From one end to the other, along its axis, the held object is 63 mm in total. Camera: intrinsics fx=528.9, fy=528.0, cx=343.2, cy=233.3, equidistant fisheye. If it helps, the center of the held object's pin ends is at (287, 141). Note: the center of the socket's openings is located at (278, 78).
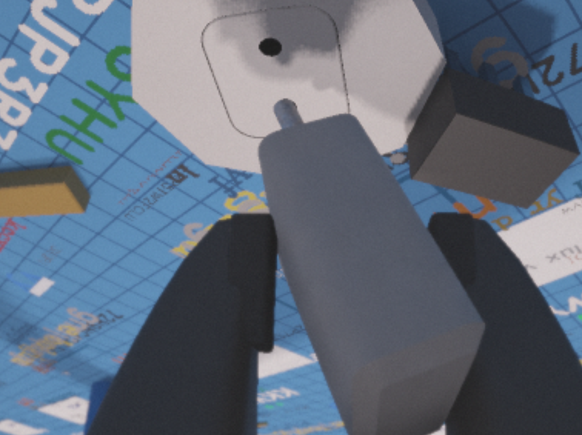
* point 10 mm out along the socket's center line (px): (274, 105)
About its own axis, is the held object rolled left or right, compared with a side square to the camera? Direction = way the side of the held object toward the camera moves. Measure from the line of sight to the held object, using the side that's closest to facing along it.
right
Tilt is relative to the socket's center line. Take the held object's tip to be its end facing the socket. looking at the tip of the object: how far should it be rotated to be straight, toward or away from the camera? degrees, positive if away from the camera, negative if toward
-8°
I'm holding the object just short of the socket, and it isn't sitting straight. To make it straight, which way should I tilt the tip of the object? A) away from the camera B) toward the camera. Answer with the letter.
B
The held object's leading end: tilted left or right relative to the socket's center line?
left
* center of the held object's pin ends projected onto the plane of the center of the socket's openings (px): (295, 74)
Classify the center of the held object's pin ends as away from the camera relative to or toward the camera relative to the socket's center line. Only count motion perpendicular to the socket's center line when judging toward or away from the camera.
toward
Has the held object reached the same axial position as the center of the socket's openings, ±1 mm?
no
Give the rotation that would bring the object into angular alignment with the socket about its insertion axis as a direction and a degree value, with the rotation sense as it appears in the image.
anticlockwise 6 deg
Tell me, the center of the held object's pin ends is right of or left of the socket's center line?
right
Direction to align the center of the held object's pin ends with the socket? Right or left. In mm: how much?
left, 3.8 mm
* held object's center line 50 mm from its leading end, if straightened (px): (266, 371)
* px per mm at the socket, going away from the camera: 3.2
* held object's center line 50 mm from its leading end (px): (383, 343)
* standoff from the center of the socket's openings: 22.8 mm
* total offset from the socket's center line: 4.2 mm
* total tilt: 22 degrees
